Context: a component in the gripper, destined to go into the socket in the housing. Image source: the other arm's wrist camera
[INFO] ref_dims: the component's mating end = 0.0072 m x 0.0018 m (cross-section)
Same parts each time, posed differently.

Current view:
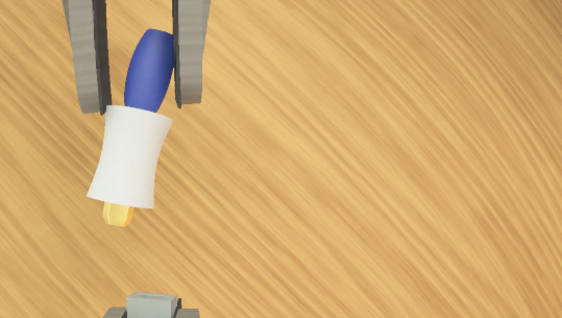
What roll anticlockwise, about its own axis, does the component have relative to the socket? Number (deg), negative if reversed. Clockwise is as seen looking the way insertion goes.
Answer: 28
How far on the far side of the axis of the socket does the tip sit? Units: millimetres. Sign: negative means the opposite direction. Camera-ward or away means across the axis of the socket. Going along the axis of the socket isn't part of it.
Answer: -1.5
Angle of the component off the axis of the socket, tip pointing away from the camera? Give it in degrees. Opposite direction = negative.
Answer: 4
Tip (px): (115, 225)
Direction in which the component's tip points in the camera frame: [-0.22, 0.96, 0.15]
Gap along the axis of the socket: 17.8 mm

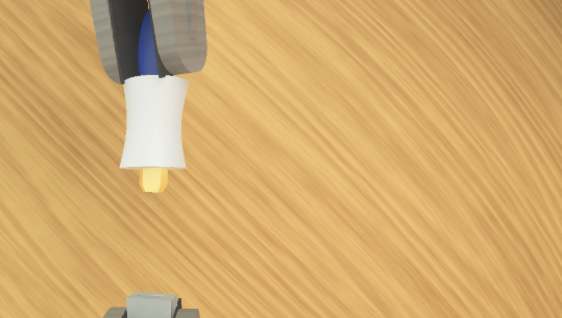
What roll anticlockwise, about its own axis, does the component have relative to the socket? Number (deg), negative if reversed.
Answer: 0
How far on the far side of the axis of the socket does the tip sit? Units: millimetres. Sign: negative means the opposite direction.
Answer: -0.1
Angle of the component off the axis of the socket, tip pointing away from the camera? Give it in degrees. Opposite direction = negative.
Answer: 0
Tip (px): (152, 192)
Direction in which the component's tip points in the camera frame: [-0.03, 0.99, 0.15]
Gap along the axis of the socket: 25.6 mm

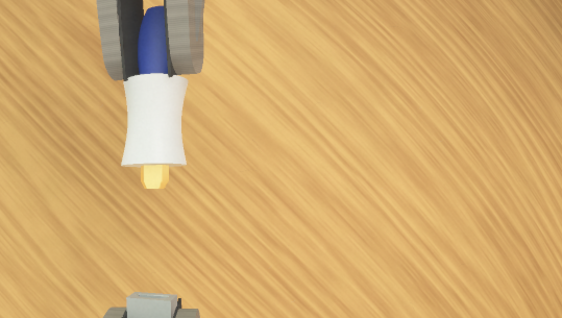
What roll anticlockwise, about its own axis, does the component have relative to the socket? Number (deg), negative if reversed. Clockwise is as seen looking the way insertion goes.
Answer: 0
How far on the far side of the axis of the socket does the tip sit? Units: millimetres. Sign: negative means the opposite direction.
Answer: 1.5
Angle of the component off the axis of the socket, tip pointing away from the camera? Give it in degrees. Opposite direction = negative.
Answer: 0
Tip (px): (153, 188)
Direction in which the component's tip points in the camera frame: [-0.01, 0.99, 0.15]
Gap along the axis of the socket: 26.4 mm

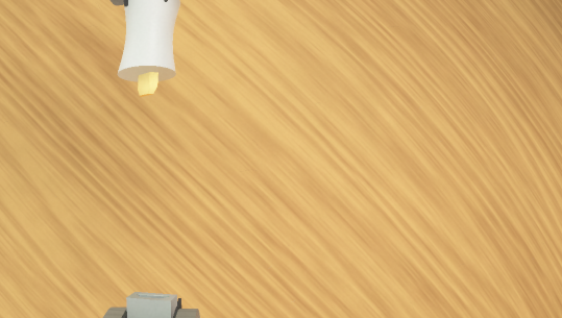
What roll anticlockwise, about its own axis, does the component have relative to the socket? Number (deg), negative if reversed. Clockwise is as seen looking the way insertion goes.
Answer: -28
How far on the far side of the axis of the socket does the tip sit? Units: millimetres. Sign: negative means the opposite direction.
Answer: 6.6
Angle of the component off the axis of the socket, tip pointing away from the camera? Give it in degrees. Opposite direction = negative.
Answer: 0
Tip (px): (145, 95)
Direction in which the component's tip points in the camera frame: [-0.03, 0.99, 0.15]
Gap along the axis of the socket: 50.8 mm

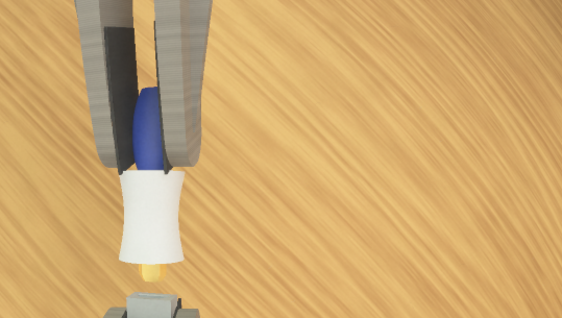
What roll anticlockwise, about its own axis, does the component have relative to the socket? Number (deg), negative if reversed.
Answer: 0
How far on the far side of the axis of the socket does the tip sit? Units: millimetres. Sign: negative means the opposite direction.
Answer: 0.0
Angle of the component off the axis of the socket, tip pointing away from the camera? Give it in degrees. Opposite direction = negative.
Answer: 0
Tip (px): (151, 281)
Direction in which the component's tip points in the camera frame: [-0.03, 0.99, 0.15]
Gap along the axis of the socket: 3.8 mm

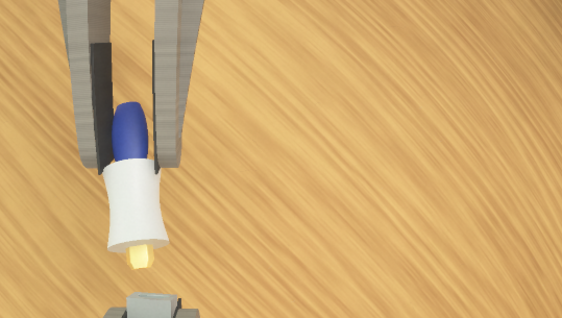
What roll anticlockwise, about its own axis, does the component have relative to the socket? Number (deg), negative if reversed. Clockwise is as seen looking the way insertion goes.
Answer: 9
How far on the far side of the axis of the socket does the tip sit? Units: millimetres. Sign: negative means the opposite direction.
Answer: 3.0
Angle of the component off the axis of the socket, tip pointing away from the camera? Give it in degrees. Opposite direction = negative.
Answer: -20
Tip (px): (140, 268)
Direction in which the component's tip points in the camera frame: [0.15, 0.98, -0.16]
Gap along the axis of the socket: 6.5 mm

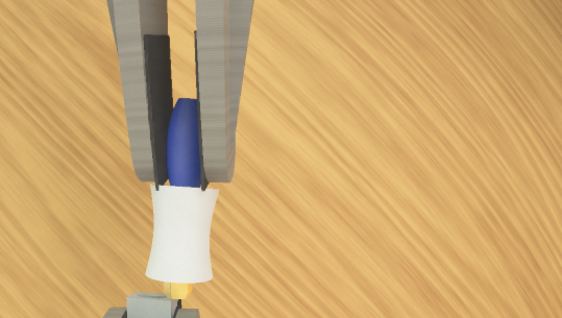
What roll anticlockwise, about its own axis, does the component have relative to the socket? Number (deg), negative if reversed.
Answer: 27
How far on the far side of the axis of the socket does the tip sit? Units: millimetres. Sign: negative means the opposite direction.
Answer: -3.1
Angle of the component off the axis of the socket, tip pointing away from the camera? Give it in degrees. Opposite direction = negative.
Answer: 1
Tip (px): (178, 298)
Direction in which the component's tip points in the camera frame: [-0.08, 0.98, 0.16]
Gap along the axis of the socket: 0.3 mm

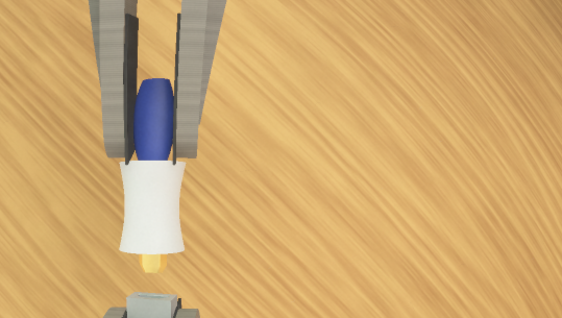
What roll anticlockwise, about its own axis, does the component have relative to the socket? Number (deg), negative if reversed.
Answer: 0
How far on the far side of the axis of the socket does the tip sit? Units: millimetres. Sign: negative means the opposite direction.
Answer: 0.3
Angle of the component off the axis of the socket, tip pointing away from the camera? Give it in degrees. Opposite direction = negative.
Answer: 0
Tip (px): (152, 272)
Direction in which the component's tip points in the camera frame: [-0.03, 0.99, 0.15]
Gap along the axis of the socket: 6.0 mm
